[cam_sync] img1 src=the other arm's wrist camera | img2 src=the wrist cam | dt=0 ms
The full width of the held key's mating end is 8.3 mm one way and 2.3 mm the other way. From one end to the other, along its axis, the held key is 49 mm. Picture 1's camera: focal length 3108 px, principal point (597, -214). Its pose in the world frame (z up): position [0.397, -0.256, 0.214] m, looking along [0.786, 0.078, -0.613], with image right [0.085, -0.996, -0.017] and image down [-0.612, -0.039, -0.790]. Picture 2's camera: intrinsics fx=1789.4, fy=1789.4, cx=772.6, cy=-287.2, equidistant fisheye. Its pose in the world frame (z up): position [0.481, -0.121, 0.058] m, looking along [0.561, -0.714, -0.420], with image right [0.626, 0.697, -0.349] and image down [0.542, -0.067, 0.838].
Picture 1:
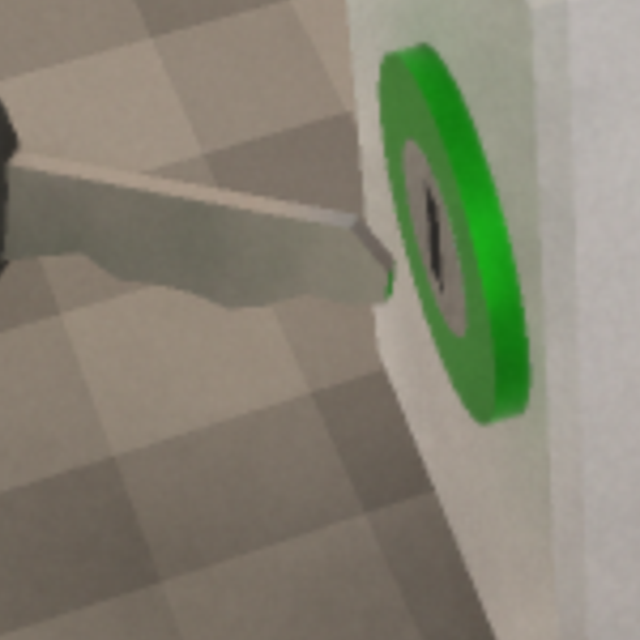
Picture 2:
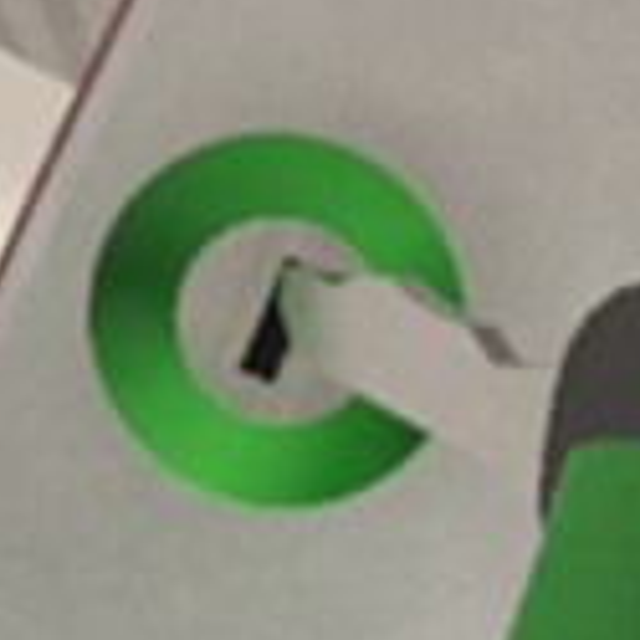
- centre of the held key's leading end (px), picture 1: (390, 283)
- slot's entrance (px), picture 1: (434, 237)
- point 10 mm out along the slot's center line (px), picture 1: (296, 275)
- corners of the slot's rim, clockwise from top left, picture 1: (425, 178), (438, 207), (444, 296), (431, 267)
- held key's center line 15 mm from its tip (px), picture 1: (184, 243)
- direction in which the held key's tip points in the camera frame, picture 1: [0.98, 0.16, -0.13]
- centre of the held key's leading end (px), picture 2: (296, 283)
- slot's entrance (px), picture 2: (280, 321)
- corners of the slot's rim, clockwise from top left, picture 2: (286, 254), (324, 272), (274, 387), (235, 369)
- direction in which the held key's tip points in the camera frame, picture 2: [-0.74, -0.05, 0.67]
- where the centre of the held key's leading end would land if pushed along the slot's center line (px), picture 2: (290, 282)
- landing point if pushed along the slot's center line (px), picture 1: (438, 269)
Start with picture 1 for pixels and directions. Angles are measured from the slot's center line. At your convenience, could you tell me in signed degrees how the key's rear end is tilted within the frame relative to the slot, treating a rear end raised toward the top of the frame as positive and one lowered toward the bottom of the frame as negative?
+25°
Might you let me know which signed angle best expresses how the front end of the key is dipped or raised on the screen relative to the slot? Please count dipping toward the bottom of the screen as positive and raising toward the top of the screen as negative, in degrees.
+25°
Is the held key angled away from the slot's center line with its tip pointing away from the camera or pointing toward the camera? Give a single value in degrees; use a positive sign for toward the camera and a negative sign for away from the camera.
+20
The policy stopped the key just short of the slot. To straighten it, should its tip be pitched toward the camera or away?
Its tip should be pitched away from the camera.
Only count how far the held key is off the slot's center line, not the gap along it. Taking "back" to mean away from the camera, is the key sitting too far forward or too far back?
too far back
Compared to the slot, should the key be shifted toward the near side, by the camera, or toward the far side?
Toward the near side, 1.7 mm.
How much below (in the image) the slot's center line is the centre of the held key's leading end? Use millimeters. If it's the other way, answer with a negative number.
+2.2
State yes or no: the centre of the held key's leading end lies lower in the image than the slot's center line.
yes
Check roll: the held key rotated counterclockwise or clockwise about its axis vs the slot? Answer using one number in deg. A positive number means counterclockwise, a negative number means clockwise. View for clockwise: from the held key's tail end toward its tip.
+20
